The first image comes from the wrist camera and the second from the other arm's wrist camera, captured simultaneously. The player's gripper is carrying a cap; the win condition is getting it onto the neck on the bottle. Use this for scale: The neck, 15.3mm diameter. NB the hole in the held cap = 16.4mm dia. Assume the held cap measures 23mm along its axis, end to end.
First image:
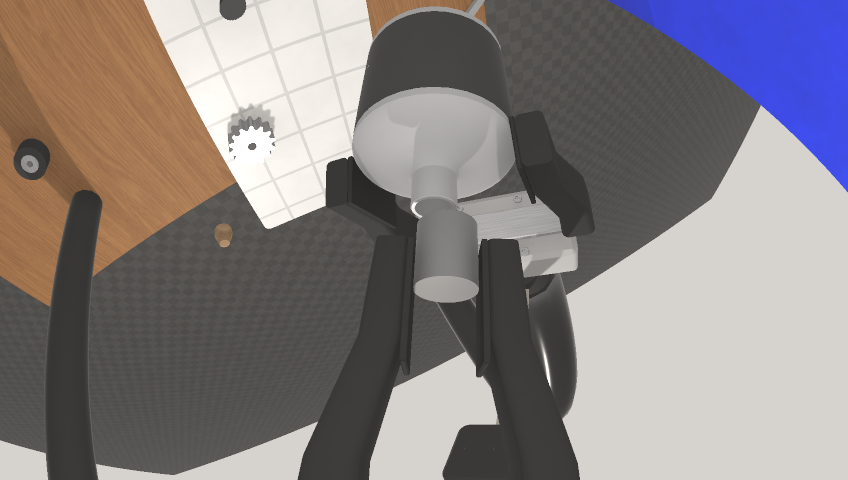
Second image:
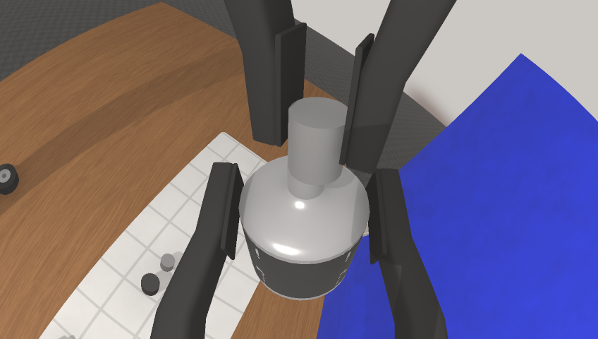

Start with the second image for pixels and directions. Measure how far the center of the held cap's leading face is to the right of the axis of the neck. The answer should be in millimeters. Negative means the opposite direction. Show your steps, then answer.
Leading end at (315, 166), neck at (307, 164)
Gap along the axis ≈ 4.4 mm
Pushed straight on, it lands at (314, 174)
Its miss has a component of 8.1 px to the right
Scale that way ≈ 2.66 px/mm
Offset = 8.1 / 2.66 = 3.0 mm
Answer: 3.0
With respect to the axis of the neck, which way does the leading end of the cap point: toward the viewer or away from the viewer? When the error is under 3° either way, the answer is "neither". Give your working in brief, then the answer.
If it were straight, the cap would be seen about 44° from end-on
It's seen about 49° from end-on
Its back end leans 49 - 44 = 5° away from the viewer, so its leading end points toward the viewer
Answer: Toward
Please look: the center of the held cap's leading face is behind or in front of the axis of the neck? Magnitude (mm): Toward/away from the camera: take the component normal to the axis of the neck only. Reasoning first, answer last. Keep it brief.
The second image: leading end at (315, 166), neck at (307, 164)
The first image: leading end at (447, 226), neck at (434, 208)
Let g be the gap along the axis, d the offset away from the second image's camera, and s the offset to the right in the second image
s ≈ 3.0 mm
In the second image it looks -0.4 mm out along the axis: 0.7 g + 0.71 d - 0.01 s = -0.4
In the first image it looks 5.6 mm out along the axis: 0.86 g - 0.49 d - 0.16 s = 5.6
Solving: g = 4.3 mm, d = -4.8 mm
Answer: In front, 4.8 mm
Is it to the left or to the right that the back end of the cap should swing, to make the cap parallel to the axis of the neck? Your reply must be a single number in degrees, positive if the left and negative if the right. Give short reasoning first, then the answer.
Leading end at (315, 166)
20 mm back along its center line: (319, 118)
If it were straight, that would be at (319, 121)
The difference has a component of 0.2 px to the right
At about 3.2 px/mm, that's 0.2 / 3.2 = 0.1 mm
Its back end leans asin(0.1 / 20) = 0° that way
Answer: 0
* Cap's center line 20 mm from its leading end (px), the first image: (446, 282)
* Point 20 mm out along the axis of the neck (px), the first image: (433, 265)
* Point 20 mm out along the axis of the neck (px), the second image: (309, 122)
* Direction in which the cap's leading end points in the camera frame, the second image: [-0.03, 0.74, 0.67]
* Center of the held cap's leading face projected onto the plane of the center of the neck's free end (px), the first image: (447, 214)
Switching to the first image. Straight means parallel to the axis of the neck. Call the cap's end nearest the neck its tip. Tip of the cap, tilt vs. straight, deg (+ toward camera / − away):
-4°
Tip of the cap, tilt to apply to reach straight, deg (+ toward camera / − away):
4°
